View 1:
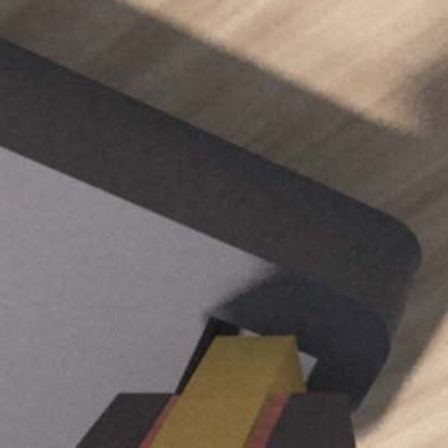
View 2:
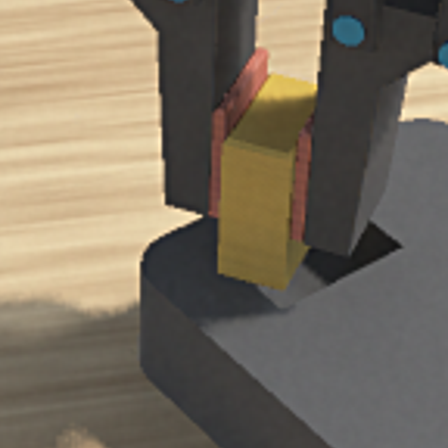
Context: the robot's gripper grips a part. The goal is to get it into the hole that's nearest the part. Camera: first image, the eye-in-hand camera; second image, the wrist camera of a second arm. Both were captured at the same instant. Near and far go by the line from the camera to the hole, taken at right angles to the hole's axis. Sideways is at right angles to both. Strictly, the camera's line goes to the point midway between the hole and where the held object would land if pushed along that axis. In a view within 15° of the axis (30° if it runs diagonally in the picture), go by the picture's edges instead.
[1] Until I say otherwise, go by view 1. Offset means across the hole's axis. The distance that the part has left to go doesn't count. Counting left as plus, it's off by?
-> -3.3 mm
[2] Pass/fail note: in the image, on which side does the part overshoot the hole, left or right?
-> Right
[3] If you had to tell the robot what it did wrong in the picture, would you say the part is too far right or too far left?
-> I'd say it's too far right.
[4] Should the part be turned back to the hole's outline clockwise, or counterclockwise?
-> clockwise
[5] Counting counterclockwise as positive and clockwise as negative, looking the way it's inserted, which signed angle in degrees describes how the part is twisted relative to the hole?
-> 30°
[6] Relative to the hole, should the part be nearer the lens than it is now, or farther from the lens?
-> Farther
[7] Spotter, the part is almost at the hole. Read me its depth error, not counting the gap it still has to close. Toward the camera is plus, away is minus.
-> +4.9 mm
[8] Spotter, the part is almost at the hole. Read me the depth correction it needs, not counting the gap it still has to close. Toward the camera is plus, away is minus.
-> -4.9 mm
